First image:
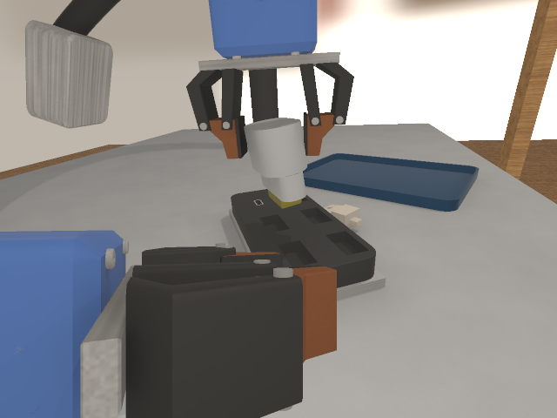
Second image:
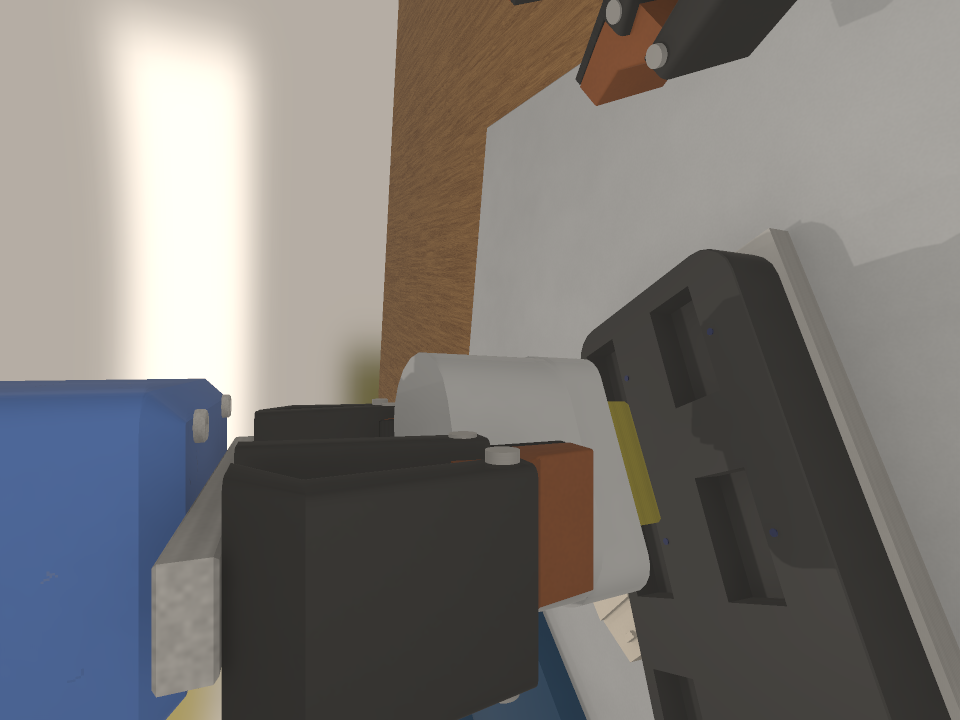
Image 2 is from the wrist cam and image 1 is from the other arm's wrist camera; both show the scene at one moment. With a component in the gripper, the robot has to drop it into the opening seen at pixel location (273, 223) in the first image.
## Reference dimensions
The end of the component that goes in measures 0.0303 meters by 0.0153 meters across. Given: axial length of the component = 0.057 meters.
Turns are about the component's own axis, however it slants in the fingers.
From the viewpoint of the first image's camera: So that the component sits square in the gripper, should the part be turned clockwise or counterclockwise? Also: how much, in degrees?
23.5° clockwise
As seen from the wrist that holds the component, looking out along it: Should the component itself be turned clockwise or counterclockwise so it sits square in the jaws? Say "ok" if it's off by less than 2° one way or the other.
Clockwise
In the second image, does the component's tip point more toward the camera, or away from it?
Away
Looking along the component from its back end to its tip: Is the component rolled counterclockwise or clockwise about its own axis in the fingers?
Counterclockwise
